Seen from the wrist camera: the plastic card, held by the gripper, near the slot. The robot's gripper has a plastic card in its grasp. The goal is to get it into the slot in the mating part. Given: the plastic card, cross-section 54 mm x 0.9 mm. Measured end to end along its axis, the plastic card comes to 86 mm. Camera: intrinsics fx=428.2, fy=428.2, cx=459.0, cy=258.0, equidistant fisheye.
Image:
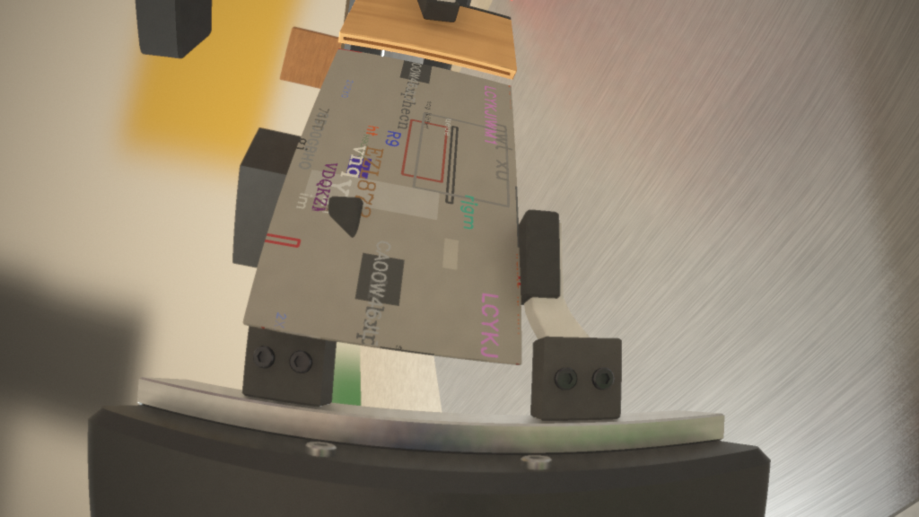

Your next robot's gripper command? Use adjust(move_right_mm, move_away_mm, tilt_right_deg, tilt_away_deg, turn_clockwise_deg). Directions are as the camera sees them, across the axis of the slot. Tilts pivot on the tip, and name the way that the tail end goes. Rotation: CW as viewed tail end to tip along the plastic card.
adjust(0.2, -0.1, 0, 0, 0)

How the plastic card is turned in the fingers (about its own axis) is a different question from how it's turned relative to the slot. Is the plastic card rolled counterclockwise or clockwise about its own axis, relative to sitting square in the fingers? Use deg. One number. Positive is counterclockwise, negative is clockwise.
-11

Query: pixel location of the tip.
(425, 65)

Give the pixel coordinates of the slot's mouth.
(428, 54)

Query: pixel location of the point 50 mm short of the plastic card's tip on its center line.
(404, 193)

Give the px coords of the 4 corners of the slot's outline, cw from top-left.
(346, 37), (508, 72), (507, 75), (346, 40)

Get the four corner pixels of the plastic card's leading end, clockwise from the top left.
(343, 48), (507, 84), (506, 86), (342, 51)

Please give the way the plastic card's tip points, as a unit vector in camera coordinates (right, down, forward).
[0.04, -0.87, 0.50]

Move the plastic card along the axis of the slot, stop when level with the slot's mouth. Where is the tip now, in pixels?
(427, 54)

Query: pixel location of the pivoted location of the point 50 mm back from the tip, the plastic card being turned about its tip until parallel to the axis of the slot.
(406, 192)
